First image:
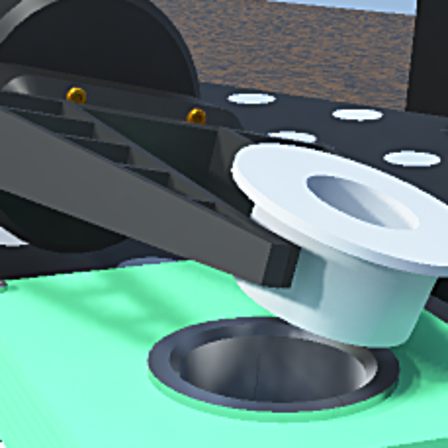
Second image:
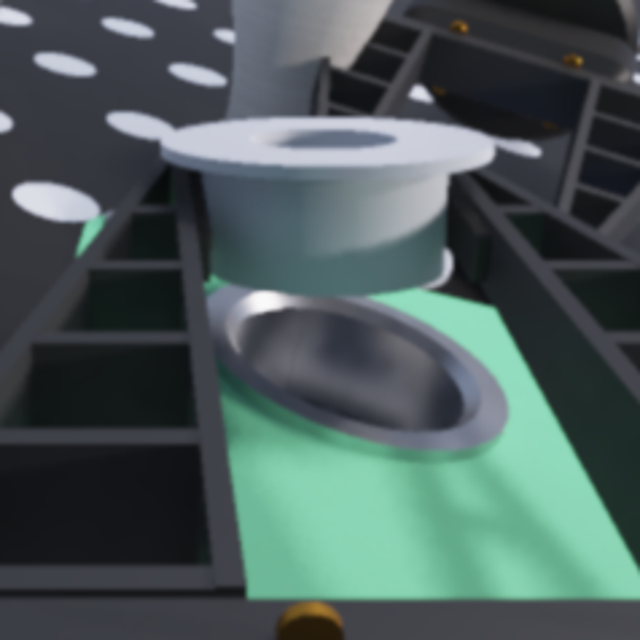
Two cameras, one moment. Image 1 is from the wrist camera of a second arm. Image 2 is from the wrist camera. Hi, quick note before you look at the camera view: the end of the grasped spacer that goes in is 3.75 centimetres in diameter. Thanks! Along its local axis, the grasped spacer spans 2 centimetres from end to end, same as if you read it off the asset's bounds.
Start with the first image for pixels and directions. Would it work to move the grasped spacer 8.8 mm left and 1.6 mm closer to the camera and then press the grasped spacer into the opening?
No. Tilt the grasped spacer's back end 18° left, pivoting on its bottom. Then make that move, and push it straight in.
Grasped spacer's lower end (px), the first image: (321, 298)
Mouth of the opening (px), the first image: (272, 360)
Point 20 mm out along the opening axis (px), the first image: (278, 263)
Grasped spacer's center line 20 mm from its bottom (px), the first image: (362, 202)
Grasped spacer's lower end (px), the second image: (322, 264)
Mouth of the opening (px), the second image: (352, 355)
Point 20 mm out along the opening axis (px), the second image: (390, 243)
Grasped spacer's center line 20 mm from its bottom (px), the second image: (323, 139)
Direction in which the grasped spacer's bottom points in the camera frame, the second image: [0.02, 0.99, 0.16]
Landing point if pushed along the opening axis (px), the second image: (299, 334)
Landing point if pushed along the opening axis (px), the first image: (316, 359)
